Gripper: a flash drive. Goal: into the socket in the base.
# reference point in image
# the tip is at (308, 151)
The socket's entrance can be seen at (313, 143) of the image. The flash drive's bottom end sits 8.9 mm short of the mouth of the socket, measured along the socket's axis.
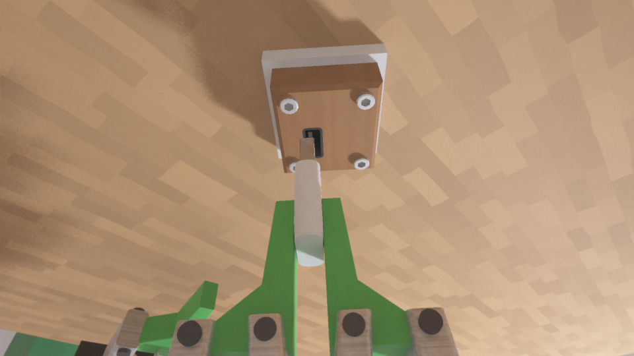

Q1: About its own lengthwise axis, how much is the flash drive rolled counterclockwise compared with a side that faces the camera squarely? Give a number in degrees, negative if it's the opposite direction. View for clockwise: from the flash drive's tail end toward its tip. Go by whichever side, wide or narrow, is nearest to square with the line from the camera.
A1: +3
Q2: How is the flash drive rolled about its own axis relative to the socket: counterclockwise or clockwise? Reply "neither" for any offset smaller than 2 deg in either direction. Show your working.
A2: Across its tip, its midline runs from (301, 151) to (314, 150)
Matched to the socket, that would run from (301, 151) to (314, 150)
So it's rolled about 0°
Answer: neither
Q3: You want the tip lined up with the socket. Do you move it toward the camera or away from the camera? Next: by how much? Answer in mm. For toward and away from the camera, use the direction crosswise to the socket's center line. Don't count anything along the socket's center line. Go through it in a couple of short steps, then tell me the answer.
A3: Tip at (308, 151), socket at (313, 143)
Gap along the axis ≈ 8.9 mm
Pushed straight in, it lands at (307, 134)
Its miss has a component of 9.6 px toward the camera
Scale that way ≈ 2.15 px/mm
Offset = 9.6 / 2.15 = 4.5 mm
Answer: 4.5 mm away
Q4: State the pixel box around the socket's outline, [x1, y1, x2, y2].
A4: [304, 129, 321, 156]
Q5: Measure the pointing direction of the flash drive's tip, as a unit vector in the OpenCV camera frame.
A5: [-0.03, -0.73, 0.69]
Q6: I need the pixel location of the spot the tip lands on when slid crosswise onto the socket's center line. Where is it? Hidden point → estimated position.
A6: (314, 160)
